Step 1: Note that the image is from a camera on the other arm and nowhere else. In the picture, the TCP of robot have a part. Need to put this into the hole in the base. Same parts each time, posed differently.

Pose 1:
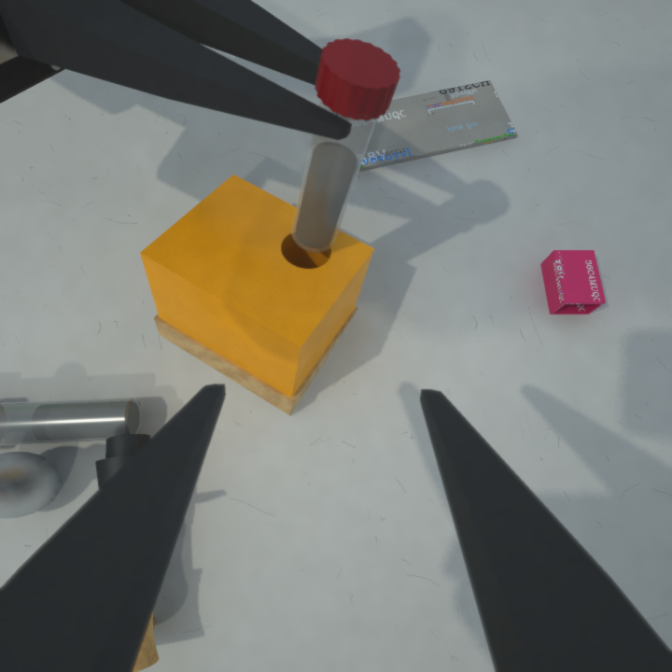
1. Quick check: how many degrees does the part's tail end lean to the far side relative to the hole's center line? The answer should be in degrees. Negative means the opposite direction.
-2
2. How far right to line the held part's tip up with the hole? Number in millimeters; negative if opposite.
-2.1
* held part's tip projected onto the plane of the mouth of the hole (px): [312, 241]

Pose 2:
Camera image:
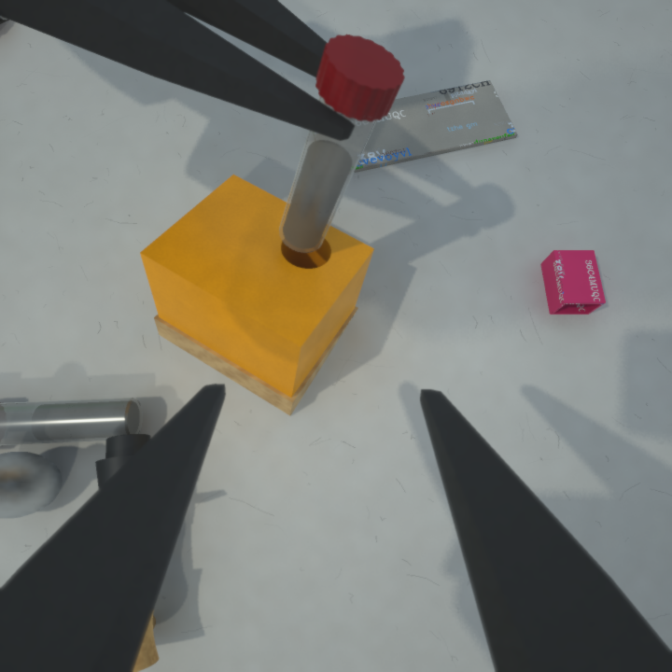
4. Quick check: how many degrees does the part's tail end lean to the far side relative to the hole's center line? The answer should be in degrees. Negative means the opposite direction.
-3
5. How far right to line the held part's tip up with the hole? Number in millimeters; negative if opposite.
3.2
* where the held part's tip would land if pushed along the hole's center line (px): [299, 246]

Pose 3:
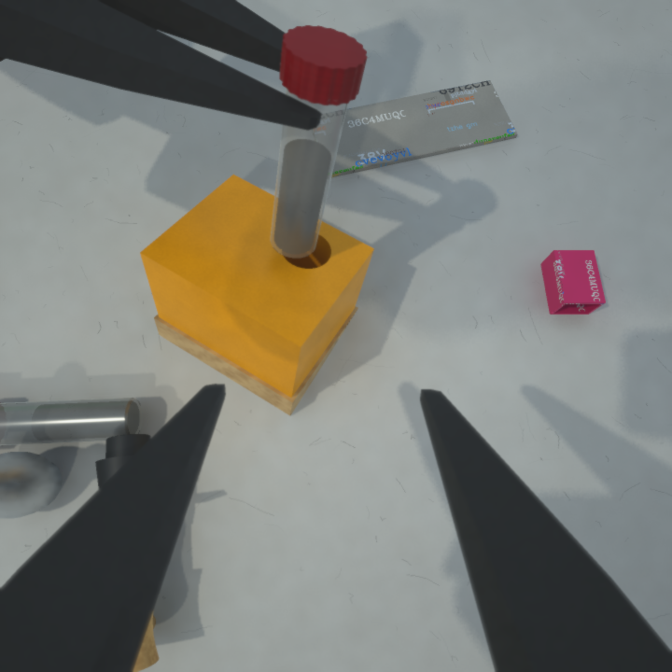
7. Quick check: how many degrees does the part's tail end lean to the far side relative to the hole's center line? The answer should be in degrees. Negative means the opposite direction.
2
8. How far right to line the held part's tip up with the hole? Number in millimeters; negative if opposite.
6.0
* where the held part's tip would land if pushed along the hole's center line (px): [291, 254]

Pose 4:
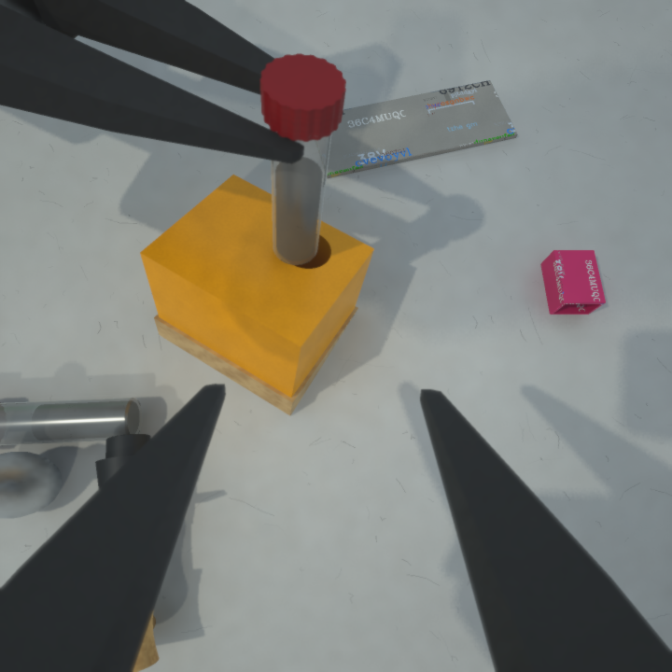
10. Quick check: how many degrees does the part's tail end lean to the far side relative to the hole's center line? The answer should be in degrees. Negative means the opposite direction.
-7
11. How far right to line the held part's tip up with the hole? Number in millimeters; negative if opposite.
4.8
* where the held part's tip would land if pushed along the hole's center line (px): [295, 250]

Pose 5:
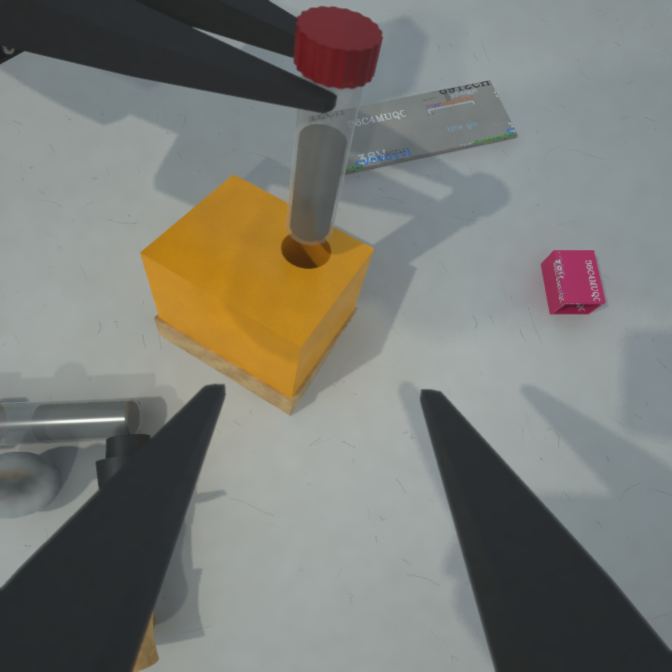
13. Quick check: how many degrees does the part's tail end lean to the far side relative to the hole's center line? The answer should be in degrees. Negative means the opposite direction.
0
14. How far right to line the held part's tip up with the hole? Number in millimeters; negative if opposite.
0.0
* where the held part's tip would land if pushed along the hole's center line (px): [306, 249]

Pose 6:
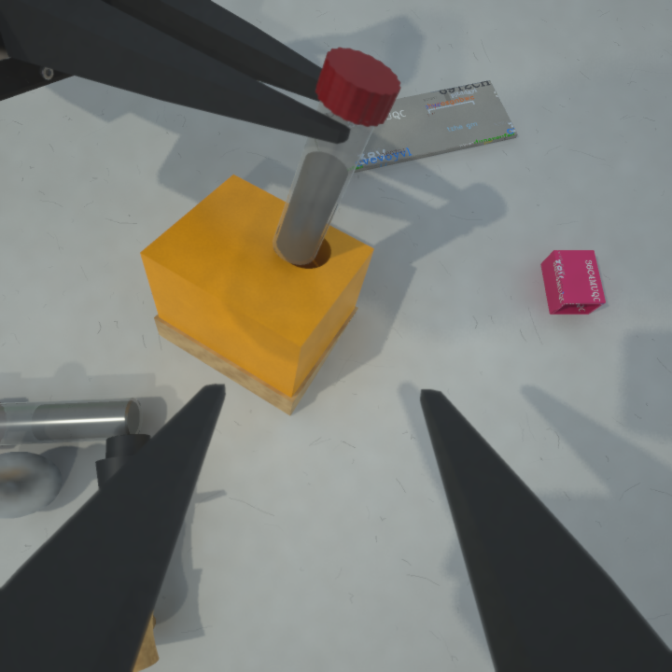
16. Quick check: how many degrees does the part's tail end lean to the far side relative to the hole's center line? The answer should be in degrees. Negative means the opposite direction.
4
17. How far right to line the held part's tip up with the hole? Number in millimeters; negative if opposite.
5.3
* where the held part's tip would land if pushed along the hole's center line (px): [293, 253]

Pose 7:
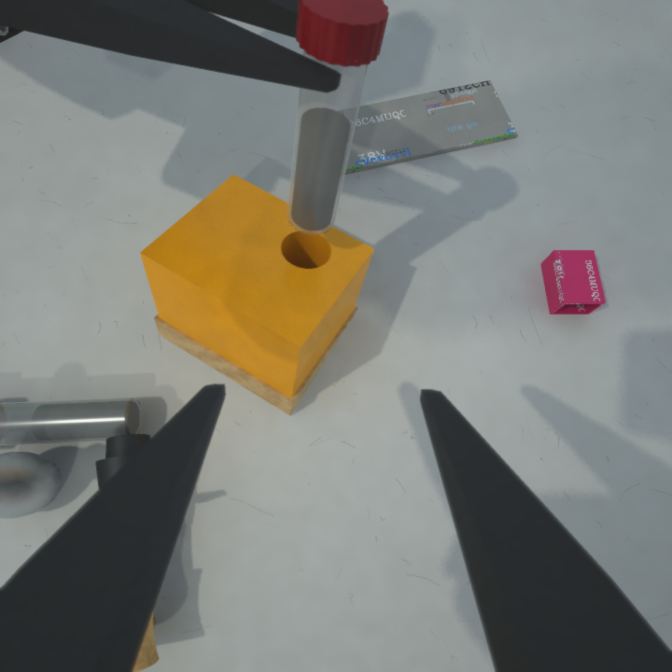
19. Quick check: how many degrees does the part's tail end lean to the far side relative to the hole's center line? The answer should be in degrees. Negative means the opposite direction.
0
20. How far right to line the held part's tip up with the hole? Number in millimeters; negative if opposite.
0.0
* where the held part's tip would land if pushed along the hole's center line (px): [306, 248]

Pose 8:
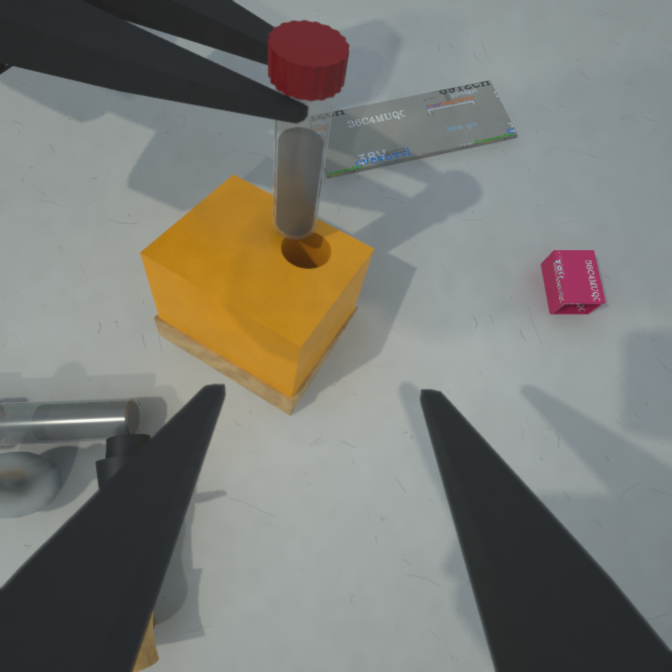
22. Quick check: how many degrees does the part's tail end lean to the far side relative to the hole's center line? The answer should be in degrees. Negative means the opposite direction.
-3
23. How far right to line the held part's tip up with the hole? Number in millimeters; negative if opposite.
6.6
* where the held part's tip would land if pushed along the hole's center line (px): [293, 230]
